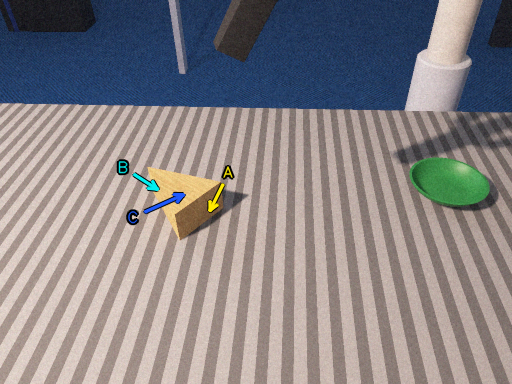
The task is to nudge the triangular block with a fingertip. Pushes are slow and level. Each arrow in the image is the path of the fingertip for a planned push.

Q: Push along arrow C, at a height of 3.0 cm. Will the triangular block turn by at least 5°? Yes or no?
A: Yes
